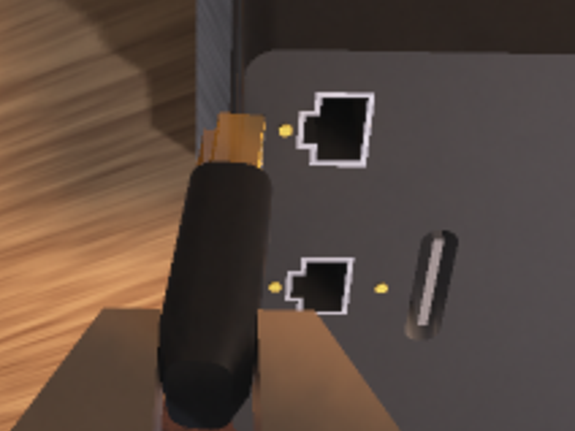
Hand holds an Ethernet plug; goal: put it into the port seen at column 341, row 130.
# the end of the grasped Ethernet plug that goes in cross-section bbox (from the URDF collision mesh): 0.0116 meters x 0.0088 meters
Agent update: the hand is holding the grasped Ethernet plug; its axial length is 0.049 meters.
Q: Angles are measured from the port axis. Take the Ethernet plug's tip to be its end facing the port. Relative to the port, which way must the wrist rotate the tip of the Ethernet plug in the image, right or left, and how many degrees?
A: Left, 6 degrees

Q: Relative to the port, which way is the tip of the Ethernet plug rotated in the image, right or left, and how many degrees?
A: Right, 6 degrees

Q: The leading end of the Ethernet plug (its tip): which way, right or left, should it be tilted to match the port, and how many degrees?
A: Left, 6°

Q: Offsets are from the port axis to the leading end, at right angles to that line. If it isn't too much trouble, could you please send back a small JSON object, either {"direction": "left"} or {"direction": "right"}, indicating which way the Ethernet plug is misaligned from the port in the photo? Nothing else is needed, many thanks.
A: {"direction": "left"}

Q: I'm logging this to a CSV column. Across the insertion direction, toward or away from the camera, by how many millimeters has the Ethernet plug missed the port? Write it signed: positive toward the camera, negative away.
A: 1.6

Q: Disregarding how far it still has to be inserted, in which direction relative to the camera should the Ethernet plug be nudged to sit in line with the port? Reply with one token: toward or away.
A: away

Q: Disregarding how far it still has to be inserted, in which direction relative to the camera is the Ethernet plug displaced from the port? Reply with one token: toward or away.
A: toward
